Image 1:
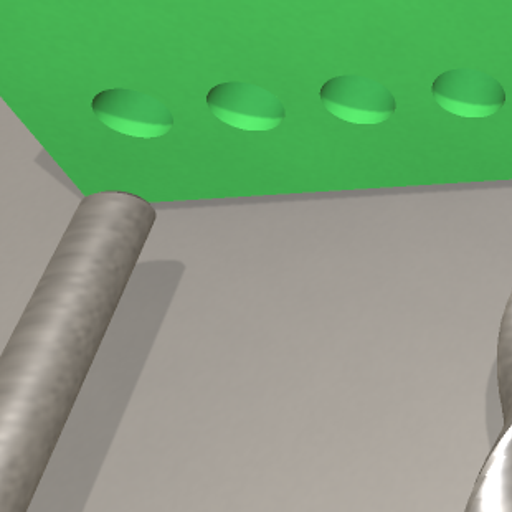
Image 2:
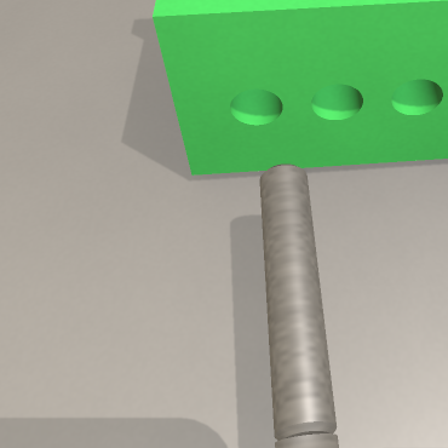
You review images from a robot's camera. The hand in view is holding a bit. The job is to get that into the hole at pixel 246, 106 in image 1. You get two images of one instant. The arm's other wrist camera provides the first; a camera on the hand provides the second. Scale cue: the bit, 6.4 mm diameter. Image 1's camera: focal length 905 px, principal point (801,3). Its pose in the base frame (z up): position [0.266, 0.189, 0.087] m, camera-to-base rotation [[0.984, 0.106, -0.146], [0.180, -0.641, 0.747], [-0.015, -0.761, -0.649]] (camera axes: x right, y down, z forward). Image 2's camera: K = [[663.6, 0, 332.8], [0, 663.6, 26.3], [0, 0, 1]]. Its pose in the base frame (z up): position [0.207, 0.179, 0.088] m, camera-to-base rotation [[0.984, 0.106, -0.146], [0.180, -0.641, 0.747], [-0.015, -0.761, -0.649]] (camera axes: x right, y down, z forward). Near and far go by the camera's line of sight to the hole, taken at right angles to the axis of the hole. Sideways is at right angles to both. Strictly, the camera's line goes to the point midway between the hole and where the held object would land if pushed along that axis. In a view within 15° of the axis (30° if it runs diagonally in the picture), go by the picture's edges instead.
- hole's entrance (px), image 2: (337,102)
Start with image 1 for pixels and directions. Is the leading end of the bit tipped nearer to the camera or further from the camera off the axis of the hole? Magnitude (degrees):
1° nearer
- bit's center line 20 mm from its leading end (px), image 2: (296,326)
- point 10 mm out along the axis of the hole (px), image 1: (206,181)
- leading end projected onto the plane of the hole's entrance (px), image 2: (282,111)
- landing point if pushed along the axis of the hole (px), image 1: (173,119)
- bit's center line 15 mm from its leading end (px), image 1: (50,353)
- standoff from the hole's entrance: 11.4 mm
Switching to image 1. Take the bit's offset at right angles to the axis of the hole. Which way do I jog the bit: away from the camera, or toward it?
toward
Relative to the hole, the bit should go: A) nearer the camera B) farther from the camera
A
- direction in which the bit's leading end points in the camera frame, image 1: [-0.13, -0.69, 0.71]
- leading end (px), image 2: (283,174)
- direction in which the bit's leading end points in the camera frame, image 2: [-0.13, -0.69, 0.71]
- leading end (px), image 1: (121,205)
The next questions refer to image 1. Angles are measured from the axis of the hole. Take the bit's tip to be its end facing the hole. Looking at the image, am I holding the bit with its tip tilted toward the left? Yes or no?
Yes
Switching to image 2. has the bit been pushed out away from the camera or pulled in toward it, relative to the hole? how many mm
pushed out away from the camera, 1.2 mm
